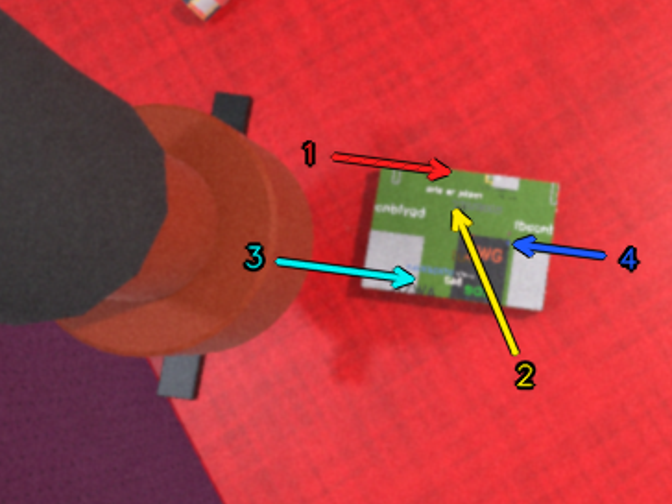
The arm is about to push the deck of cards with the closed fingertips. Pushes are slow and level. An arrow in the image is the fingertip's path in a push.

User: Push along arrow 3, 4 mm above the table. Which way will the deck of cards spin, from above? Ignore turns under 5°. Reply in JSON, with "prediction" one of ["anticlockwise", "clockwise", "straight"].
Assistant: {"prediction": "anticlockwise"}

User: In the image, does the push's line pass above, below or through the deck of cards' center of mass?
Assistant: Below it

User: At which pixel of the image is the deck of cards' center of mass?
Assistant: (463, 236)

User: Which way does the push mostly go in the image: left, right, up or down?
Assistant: right

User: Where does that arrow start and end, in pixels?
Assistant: From (278, 261) to (410, 279)
